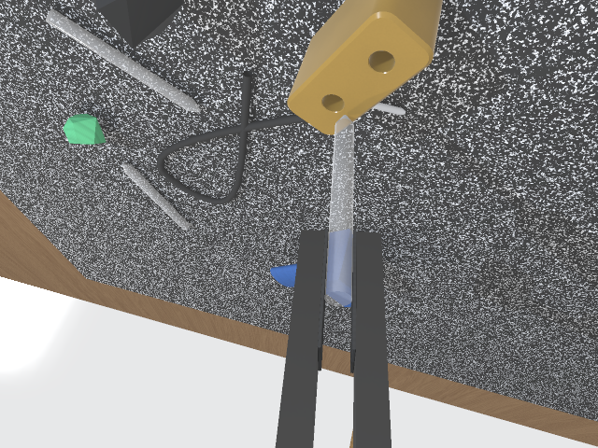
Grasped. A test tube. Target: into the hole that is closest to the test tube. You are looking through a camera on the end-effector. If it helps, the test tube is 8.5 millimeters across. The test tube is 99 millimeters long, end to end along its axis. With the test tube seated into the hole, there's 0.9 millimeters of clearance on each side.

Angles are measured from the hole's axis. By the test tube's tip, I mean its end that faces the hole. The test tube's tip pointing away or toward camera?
away

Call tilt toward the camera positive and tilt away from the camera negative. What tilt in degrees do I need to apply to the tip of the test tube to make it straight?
+14°

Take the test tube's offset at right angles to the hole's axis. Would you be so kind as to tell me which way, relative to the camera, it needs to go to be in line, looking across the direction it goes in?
Toward the camera

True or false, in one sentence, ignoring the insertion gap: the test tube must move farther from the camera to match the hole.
False, it must not move farther from the camera.

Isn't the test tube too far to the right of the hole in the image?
Yes

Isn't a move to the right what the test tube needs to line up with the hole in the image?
No

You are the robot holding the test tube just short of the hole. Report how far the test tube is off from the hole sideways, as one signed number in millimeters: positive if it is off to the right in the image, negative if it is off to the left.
+7 mm

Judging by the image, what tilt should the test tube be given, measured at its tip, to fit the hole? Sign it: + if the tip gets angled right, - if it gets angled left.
8°

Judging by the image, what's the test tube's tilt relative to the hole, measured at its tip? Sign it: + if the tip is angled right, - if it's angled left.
-8°

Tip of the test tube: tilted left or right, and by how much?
Left by 8°
